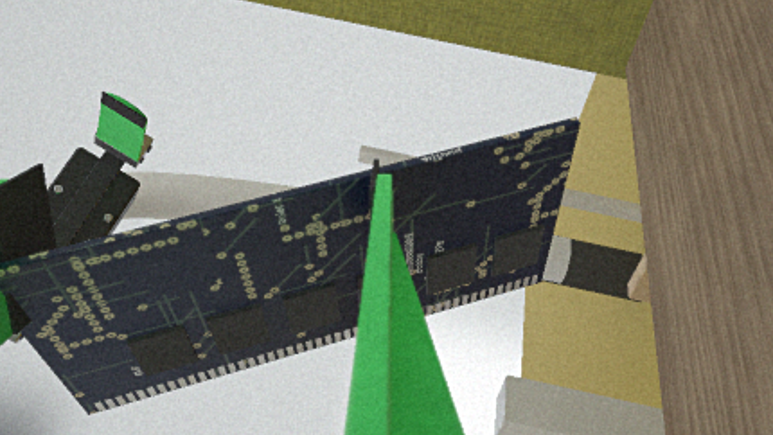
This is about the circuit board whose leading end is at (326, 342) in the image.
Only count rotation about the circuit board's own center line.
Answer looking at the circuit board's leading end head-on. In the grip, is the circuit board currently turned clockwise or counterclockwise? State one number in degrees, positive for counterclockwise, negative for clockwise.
-18

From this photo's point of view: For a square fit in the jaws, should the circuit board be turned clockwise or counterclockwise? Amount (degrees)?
clockwise, 18°

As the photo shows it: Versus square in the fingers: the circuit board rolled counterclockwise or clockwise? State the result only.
counterclockwise

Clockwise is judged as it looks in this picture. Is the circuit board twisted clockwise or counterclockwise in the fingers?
counterclockwise
